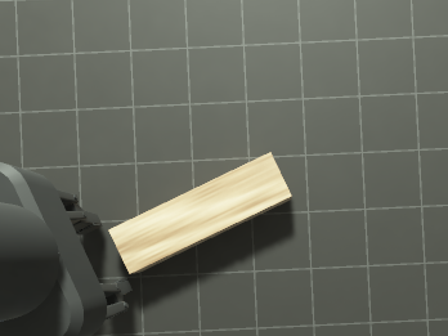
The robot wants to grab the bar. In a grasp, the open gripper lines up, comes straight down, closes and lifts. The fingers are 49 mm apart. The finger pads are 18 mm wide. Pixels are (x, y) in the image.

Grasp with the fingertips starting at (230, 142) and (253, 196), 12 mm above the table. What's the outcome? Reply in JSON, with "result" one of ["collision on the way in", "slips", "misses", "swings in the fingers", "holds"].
{"result": "collision on the way in"}
